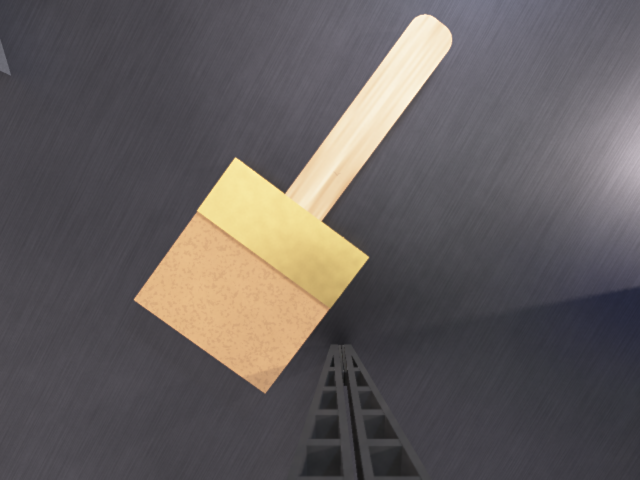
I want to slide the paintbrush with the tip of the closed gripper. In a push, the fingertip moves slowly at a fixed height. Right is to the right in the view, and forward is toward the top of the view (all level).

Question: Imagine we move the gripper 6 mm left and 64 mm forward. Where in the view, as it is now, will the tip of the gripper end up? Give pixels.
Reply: [326, 203]

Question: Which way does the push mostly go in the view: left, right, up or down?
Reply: up

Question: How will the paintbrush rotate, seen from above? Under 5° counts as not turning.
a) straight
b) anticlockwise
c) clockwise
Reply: b
